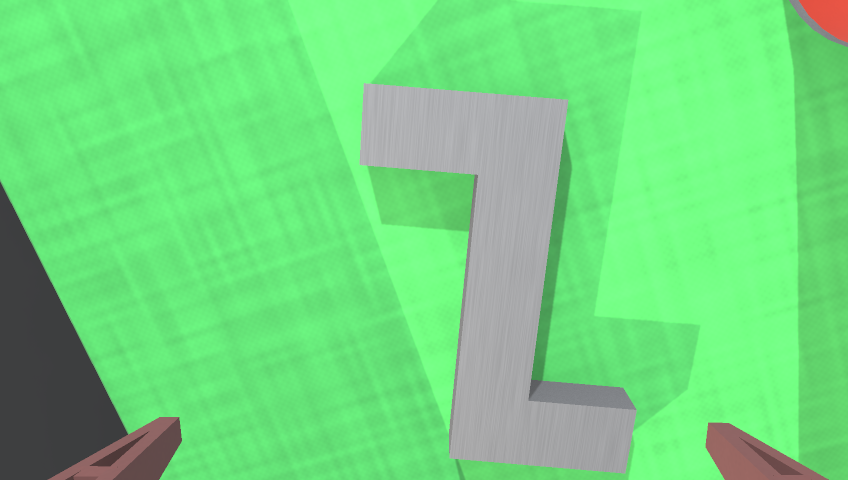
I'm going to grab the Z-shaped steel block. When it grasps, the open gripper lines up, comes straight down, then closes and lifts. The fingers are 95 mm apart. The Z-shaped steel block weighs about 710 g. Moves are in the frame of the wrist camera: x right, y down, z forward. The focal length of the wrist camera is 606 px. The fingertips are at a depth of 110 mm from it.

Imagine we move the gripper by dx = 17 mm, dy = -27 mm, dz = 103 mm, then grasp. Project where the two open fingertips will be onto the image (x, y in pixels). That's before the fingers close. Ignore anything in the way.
(344, 262) and (615, 262)

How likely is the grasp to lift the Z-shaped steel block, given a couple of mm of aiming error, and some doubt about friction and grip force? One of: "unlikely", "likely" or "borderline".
likely

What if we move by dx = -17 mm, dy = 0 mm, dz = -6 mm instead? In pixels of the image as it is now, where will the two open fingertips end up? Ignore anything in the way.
(65, 440) and (621, 446)

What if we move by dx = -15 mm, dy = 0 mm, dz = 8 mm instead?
(118, 416) and (607, 421)

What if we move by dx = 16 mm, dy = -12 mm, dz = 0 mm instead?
(270, 363) and (799, 367)
